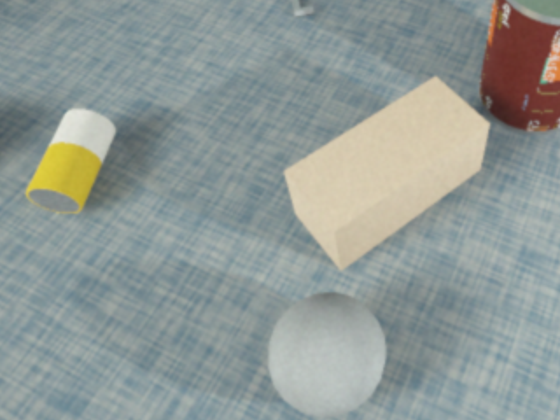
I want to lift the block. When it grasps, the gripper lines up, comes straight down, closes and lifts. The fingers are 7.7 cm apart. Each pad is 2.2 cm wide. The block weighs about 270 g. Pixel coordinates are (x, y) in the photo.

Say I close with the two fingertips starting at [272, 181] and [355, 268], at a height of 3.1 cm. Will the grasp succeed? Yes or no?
Yes
